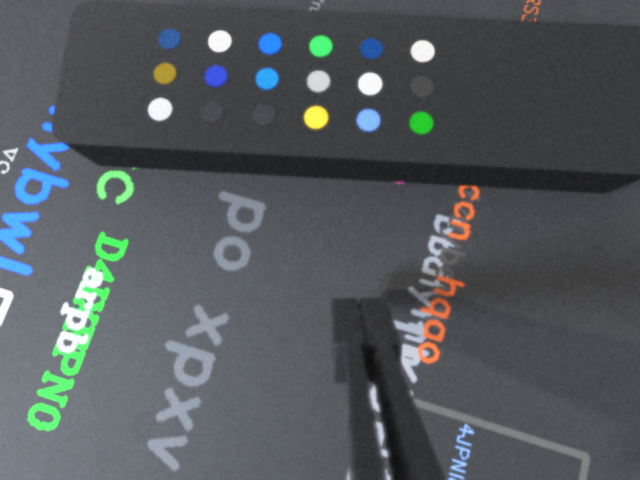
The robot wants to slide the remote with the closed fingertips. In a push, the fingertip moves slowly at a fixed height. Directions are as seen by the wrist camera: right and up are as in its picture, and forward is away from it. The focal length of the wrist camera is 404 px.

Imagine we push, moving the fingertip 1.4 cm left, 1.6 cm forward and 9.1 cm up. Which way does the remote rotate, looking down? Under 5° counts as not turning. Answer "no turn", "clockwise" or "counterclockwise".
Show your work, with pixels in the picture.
The push goes from [358, 314] to [311, 29].
In the picture, it goes mostly up.
The center of mass is at [354, 99]. Projected to the push's height, it's at [356, 91].
The push's line passes left of the center of mass.
Pushing up, left of the center of mass, turns it clockwise.
Answer: clockwise

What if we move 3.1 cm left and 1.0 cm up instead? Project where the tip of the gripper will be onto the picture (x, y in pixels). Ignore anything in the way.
[252, 279]

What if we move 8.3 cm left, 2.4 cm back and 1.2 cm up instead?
[11, 280]

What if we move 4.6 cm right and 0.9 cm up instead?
[515, 283]

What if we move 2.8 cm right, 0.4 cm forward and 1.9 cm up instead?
[450, 250]
